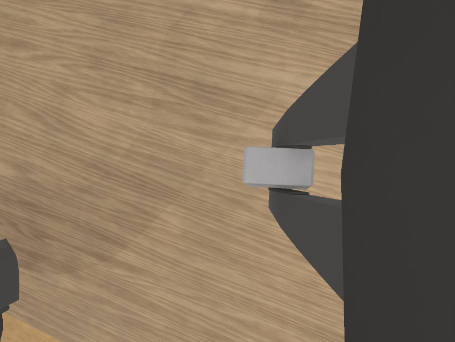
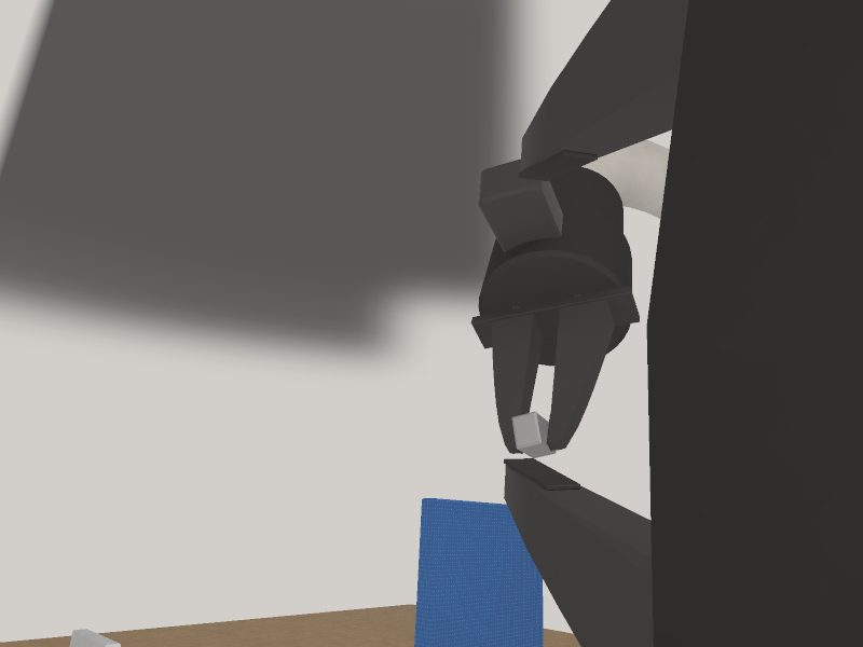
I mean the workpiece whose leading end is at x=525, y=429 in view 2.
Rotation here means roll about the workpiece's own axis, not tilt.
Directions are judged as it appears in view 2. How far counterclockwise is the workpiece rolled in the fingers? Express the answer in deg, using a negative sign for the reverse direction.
+8
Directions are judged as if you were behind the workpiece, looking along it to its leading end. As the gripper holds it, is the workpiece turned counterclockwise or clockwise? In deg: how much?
8° clockwise
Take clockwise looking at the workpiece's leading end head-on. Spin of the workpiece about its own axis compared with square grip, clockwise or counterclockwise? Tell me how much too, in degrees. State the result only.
8° counterclockwise
